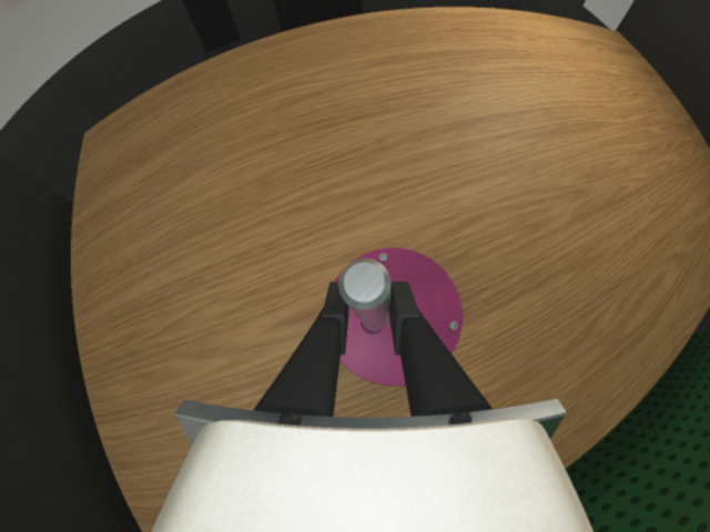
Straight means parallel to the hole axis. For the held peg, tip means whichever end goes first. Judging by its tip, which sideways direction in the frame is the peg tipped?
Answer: Right

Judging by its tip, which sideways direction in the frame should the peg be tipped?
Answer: Left

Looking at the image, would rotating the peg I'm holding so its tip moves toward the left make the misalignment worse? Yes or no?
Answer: No

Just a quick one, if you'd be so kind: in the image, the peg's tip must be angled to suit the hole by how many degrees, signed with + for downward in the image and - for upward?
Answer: -2°
